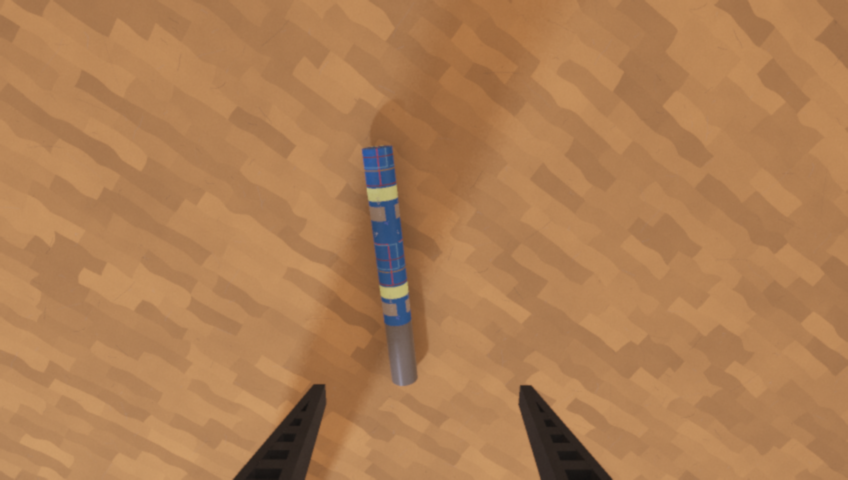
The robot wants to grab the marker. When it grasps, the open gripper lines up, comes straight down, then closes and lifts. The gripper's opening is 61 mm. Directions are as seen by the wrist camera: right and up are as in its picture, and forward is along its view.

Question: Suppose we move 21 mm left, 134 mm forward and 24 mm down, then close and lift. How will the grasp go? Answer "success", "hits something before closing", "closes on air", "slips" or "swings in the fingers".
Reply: success

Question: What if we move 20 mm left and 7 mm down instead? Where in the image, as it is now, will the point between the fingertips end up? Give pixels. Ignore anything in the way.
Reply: (358, 416)

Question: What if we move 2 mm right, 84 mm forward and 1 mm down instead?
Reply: (426, 338)
